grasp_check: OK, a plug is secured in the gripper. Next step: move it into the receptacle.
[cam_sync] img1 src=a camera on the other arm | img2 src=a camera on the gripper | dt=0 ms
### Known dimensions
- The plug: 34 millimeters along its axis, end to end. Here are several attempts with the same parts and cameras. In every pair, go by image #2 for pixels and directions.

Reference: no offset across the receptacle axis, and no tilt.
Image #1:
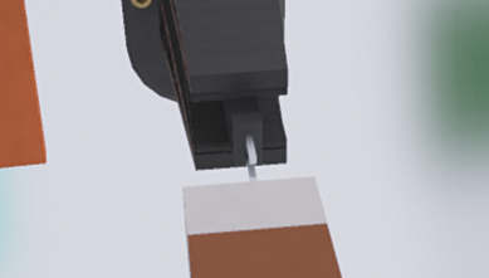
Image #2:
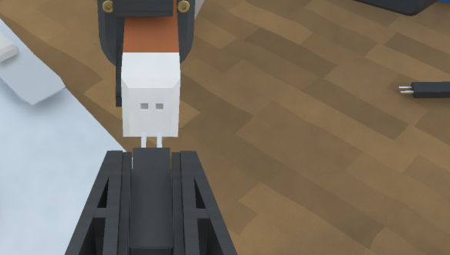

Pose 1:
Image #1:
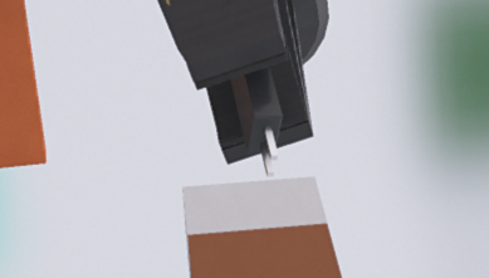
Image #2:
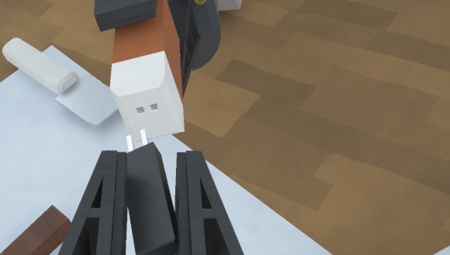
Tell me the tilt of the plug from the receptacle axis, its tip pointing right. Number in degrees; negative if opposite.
-9

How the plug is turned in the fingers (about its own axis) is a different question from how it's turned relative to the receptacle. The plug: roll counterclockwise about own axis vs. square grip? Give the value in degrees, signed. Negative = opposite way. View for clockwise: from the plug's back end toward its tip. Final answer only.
+24

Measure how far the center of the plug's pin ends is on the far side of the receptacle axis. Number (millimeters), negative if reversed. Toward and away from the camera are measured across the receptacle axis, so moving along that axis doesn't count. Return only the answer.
-3

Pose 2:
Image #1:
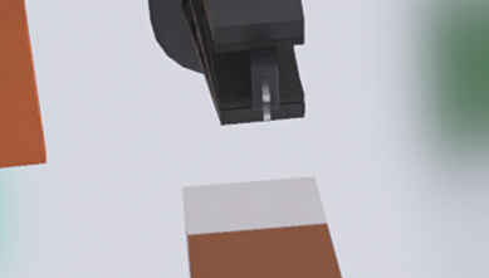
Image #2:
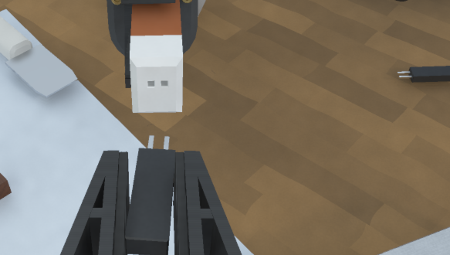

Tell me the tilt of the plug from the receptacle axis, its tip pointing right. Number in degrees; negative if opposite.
+4

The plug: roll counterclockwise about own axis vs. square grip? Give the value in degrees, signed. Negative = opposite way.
0

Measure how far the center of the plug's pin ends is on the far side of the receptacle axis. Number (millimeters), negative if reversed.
-4

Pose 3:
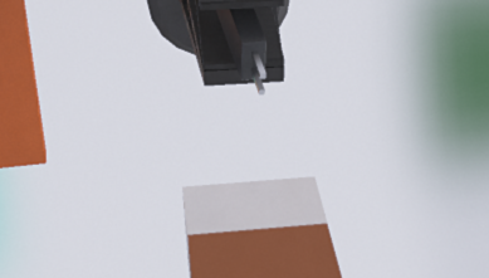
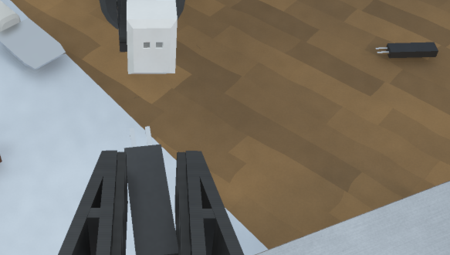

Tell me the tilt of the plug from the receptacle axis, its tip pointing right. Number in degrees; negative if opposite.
-5

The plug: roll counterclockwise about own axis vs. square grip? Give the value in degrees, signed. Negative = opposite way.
+1

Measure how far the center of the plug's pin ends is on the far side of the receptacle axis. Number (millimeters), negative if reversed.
-5
